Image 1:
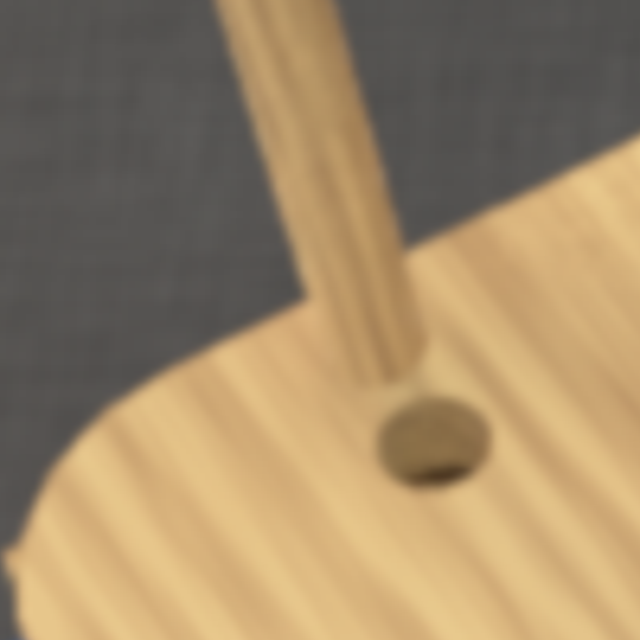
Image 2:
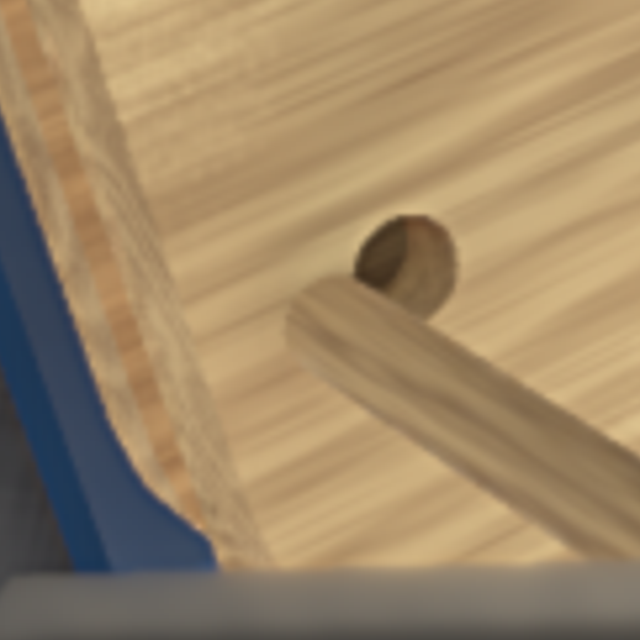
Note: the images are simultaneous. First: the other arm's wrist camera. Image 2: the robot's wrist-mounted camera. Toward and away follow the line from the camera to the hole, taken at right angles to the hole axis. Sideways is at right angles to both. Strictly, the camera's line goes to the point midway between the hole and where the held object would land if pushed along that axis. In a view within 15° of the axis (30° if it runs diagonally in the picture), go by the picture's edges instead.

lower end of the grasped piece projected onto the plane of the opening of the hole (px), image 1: (382, 372)
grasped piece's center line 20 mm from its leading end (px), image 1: (323, 163)
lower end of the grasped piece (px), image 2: (330, 324)
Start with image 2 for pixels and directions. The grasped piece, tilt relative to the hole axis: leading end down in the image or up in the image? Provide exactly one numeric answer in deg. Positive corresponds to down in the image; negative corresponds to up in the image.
-2.8
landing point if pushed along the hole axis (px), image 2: (313, 314)
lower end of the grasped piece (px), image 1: (378, 349)
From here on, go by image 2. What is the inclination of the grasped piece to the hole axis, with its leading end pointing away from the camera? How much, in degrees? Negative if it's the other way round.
-2.0
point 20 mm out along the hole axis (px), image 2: (549, 341)
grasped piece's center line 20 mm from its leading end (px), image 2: (472, 416)
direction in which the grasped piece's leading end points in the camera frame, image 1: [0.13, 0.66, 0.74]
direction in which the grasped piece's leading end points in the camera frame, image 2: [-0.55, -0.31, 0.78]
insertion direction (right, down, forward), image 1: [0.07, 0.68, 0.73]
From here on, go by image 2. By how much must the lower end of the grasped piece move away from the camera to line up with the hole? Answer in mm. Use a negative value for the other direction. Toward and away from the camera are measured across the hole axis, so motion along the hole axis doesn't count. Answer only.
5.0
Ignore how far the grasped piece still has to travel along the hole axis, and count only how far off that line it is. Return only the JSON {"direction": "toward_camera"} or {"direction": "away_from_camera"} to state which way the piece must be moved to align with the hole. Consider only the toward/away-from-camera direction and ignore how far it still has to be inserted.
{"direction": "away_from_camera"}
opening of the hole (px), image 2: (406, 271)
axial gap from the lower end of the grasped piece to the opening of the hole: 2.6 mm
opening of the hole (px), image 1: (433, 442)
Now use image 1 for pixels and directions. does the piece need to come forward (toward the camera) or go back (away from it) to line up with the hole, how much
forward, 7.1 mm
